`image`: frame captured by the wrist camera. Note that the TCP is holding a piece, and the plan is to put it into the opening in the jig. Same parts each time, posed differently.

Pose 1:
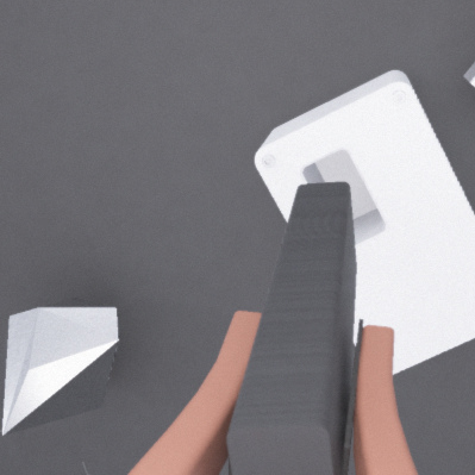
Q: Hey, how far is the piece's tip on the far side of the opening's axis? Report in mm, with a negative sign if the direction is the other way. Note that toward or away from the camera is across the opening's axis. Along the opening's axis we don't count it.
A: 4.7

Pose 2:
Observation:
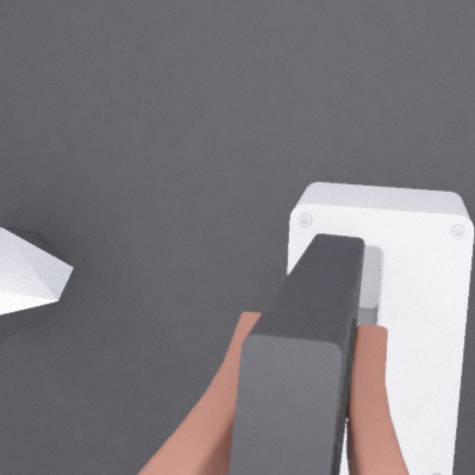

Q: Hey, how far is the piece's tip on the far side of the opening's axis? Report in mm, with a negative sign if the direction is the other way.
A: -3.6

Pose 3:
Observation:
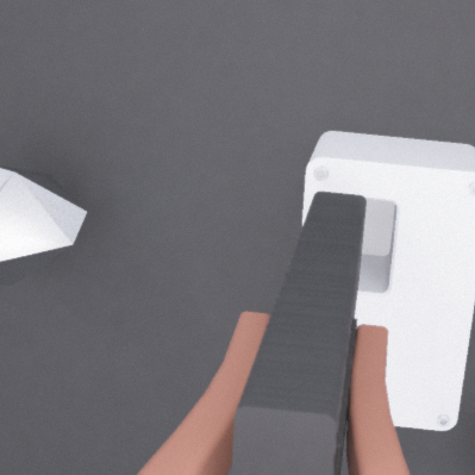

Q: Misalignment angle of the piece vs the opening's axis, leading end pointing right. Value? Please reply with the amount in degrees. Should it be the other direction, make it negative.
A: 0

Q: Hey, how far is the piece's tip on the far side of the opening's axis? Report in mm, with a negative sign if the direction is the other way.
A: -3.3

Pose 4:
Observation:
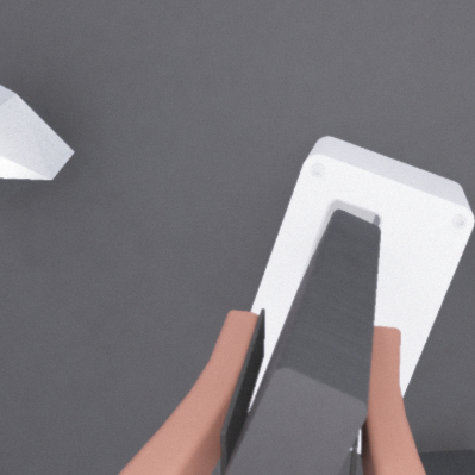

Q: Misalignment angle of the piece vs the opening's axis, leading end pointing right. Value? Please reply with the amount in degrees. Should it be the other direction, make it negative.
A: 1

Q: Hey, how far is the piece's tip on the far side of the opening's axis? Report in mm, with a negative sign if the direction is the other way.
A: 0.2

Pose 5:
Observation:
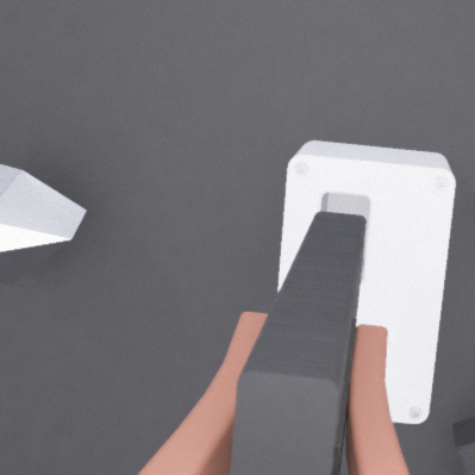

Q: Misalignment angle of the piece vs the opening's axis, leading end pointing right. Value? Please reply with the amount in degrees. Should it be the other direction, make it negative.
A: 0

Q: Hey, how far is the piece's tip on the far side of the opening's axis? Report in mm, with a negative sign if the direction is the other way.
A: 0.0

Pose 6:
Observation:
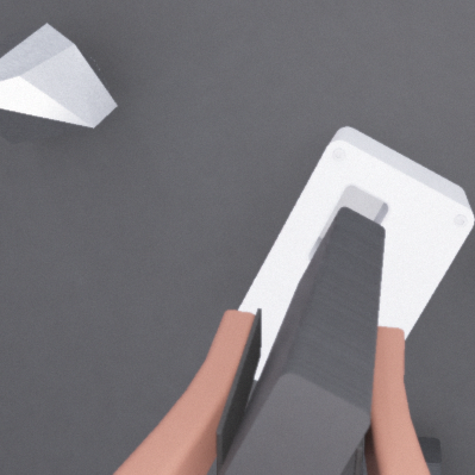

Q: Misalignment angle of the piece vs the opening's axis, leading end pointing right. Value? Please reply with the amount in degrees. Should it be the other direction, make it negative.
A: 0

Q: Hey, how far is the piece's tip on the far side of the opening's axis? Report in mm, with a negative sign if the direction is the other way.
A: 0.0

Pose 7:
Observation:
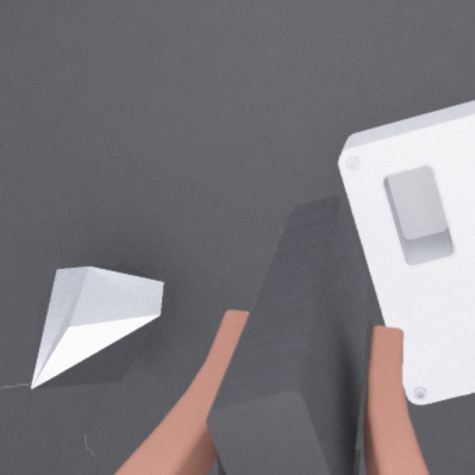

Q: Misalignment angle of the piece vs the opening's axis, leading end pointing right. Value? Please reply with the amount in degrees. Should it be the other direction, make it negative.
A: -1

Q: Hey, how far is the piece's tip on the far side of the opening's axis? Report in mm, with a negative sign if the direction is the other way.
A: 8.6

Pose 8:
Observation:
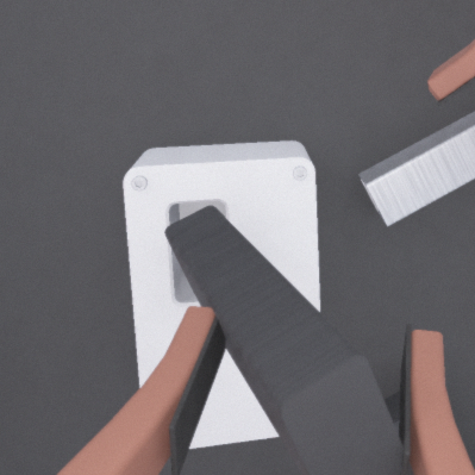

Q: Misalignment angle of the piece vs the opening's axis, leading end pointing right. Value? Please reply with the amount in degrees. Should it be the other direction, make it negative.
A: -17
